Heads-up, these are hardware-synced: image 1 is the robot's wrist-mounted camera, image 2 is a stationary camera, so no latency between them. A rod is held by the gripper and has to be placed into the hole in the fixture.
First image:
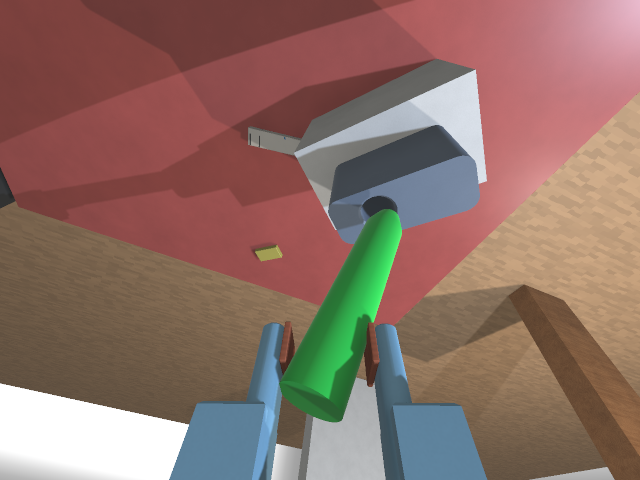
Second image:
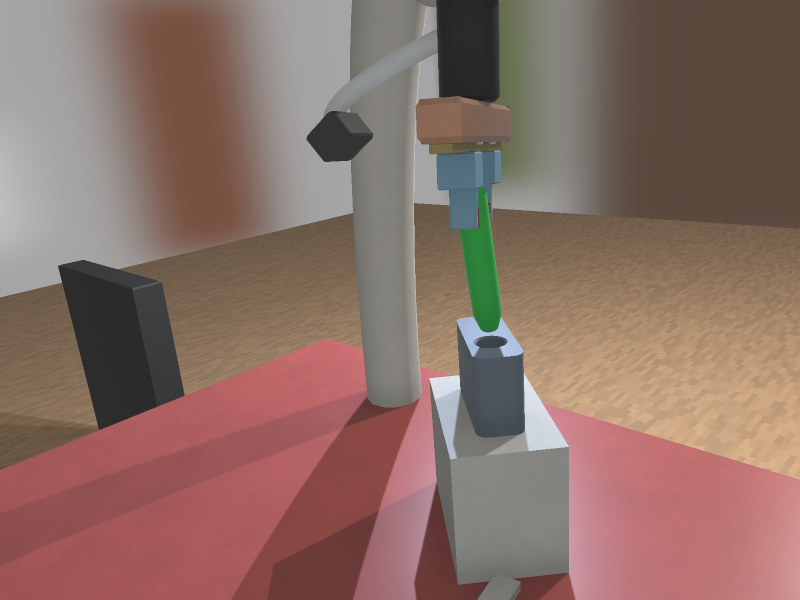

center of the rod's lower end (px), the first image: (387, 219)
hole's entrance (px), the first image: (377, 212)
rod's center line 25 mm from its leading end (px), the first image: (378, 240)
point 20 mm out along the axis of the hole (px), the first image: (379, 229)
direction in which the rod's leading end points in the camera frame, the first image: [0.38, -0.57, 0.73]
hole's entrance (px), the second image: (490, 341)
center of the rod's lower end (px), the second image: (489, 326)
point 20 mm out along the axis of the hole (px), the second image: (489, 317)
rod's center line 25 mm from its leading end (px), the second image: (485, 300)
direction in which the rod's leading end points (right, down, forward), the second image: [0.19, 0.81, 0.55]
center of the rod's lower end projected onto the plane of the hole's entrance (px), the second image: (489, 339)
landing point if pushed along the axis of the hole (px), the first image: (386, 210)

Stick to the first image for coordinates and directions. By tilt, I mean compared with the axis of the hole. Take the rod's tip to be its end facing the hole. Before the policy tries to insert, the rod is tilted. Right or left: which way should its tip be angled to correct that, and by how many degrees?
Left, 17 degrees

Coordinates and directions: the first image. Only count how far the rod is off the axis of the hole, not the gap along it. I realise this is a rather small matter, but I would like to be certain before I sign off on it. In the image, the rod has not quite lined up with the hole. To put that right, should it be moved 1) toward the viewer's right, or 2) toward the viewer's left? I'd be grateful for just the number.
2

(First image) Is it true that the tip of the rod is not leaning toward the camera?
Yes

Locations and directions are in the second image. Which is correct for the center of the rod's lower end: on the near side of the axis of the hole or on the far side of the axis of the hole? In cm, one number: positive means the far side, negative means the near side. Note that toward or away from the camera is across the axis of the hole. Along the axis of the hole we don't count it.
0.58

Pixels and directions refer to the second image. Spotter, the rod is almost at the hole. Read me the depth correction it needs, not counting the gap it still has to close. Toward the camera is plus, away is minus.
+5.8 mm
